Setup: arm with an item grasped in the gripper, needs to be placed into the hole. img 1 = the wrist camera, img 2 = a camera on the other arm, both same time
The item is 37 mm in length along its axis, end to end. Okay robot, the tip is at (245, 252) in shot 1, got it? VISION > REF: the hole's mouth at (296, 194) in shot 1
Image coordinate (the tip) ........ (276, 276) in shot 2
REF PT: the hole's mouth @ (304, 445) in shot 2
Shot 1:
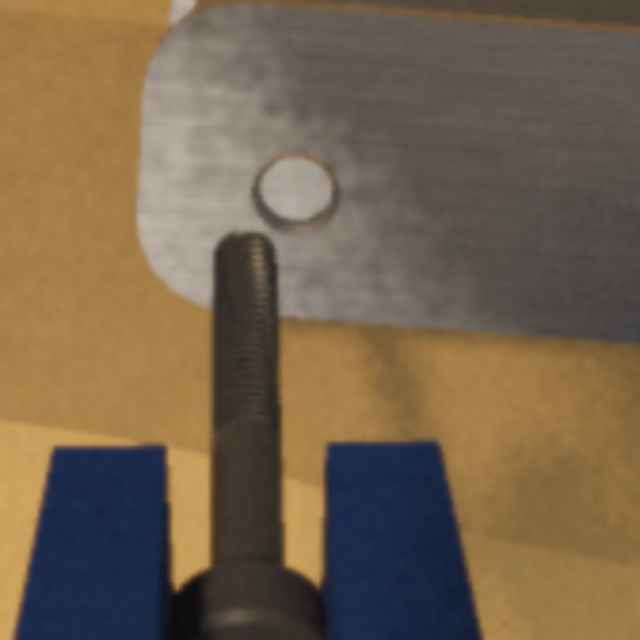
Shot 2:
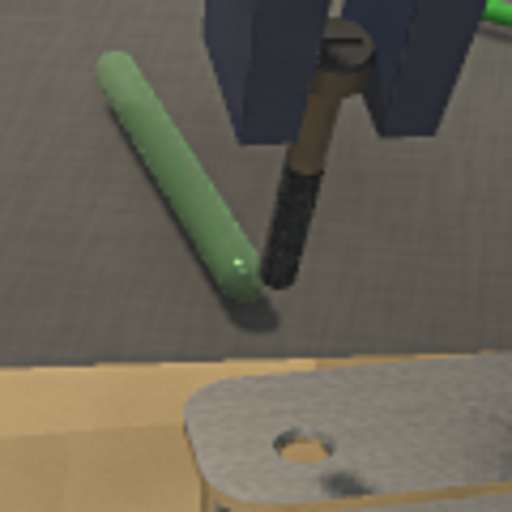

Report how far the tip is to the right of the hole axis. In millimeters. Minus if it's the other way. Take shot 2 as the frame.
-4.5
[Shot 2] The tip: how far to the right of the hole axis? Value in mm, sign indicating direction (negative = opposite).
-4.5
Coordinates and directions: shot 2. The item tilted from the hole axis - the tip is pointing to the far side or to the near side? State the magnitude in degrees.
Far side, 16 degrees
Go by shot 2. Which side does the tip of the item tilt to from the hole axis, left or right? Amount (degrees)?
Left, 9 degrees
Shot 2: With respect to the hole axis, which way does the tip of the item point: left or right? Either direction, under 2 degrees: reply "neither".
Left
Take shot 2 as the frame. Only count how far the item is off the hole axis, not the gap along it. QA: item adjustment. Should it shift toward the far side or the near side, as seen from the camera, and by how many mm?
Near side, 3.4 mm
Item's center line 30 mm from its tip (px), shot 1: (247, 575)
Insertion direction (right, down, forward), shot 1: [0.03, -0.32, 0.95]
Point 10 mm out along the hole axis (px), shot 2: (308, 379)
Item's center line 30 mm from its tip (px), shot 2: (323, 88)
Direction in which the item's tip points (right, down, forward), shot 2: [-0.12, 0.58, 0.81]
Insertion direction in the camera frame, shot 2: [0.01, 0.79, 0.62]
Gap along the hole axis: 22.7 mm
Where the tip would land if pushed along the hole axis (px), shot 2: (270, 429)
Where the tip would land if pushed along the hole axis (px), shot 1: (259, 146)
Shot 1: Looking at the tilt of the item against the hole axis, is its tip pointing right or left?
Left
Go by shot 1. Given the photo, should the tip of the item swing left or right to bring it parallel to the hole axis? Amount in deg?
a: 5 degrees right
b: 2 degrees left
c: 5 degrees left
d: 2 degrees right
a
